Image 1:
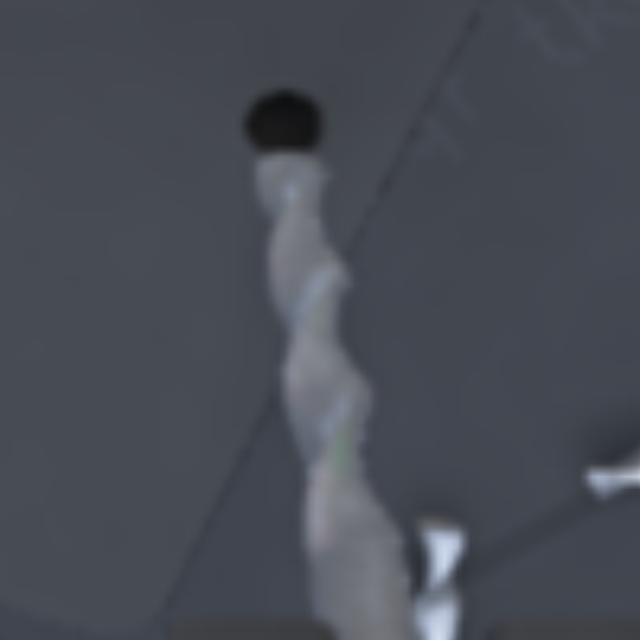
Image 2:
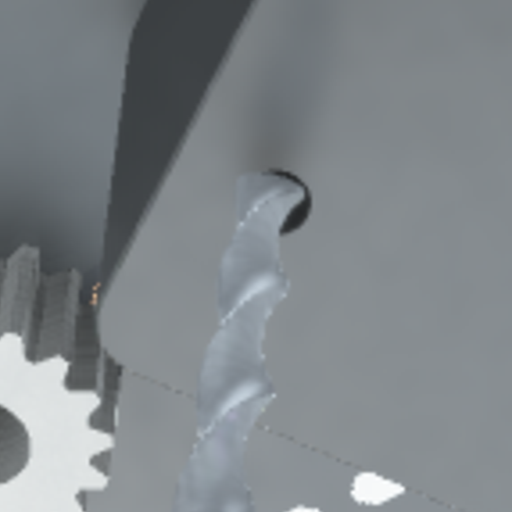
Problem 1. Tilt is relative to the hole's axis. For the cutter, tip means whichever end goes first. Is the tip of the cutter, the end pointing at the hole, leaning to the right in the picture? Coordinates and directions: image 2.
Yes

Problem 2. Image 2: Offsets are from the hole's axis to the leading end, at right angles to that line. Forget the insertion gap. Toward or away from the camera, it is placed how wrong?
Too much toward the camera

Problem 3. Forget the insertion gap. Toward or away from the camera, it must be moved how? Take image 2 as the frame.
Away from the camera
